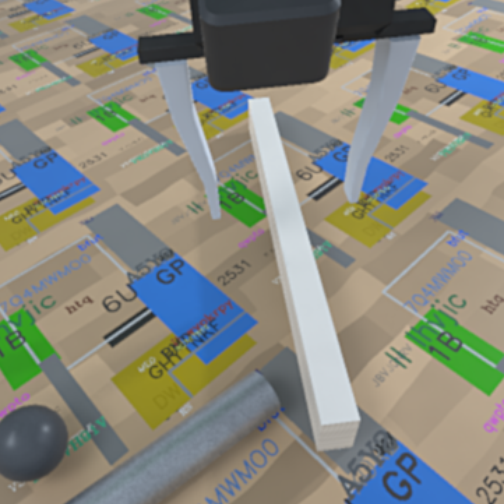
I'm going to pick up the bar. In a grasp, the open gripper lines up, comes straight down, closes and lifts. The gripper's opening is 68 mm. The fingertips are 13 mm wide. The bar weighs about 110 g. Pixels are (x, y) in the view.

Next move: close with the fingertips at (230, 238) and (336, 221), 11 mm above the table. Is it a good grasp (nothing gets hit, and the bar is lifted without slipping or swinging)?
Yes
